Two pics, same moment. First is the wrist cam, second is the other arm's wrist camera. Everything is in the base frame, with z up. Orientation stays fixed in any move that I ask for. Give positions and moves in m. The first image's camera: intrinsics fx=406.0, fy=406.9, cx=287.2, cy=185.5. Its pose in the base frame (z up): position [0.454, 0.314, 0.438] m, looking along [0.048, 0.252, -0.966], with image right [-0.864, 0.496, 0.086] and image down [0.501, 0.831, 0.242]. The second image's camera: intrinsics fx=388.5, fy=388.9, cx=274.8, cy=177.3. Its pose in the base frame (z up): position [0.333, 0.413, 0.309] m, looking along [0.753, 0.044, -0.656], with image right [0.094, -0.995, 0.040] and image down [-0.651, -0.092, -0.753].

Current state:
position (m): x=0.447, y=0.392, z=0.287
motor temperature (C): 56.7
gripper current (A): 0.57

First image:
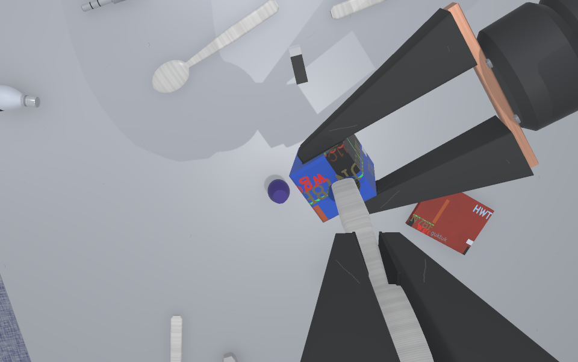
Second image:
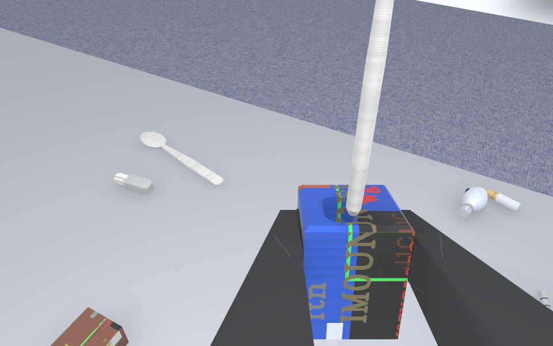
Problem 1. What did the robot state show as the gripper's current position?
x=0.447, y=0.392, z=0.287

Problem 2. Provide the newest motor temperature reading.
56.7 C
